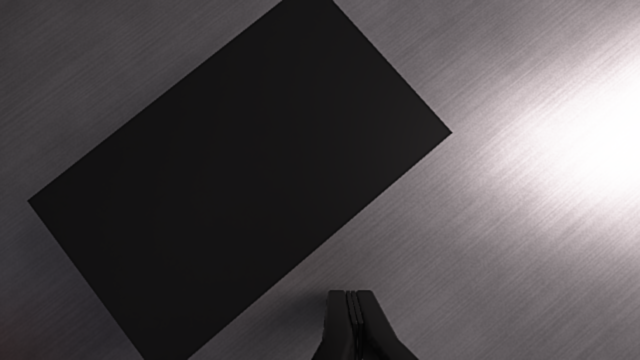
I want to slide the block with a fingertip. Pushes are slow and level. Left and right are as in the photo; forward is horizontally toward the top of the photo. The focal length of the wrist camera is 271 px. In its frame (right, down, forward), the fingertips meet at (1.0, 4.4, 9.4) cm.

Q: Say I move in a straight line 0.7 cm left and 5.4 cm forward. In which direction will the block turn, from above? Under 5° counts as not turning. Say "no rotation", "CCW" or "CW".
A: CCW

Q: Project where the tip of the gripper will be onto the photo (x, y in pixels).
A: (329, 153)

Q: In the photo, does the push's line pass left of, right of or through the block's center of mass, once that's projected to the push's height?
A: Right of it
